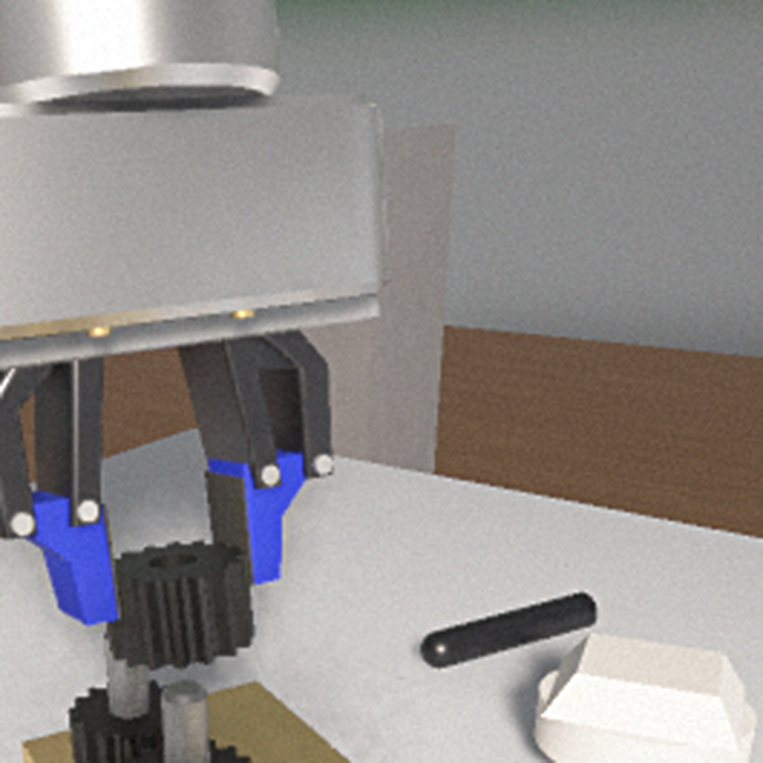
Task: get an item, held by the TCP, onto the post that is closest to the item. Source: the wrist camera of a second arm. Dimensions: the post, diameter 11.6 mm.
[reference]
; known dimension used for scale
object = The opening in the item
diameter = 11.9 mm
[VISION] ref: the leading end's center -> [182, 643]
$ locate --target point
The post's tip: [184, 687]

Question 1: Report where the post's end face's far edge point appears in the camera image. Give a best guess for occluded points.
[183, 680]

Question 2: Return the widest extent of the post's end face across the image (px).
33 px

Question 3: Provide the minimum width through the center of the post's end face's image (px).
16 px

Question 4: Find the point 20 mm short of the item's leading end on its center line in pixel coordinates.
[172, 564]

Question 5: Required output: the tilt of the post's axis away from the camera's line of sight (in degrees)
62 degrees

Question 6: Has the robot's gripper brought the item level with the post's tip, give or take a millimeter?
No

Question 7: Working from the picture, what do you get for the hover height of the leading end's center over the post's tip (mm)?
12 mm

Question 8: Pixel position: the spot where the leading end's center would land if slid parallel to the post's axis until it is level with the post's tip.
[184, 687]

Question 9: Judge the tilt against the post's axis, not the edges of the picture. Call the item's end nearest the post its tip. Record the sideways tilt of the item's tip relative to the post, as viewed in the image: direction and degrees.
Right, 4°

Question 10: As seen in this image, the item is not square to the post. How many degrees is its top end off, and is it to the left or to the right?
4 degrees, to the left

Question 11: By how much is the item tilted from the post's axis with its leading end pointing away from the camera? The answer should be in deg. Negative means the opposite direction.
-7

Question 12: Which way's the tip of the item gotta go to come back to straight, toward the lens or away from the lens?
Away

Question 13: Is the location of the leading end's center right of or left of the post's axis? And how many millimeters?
0 mm
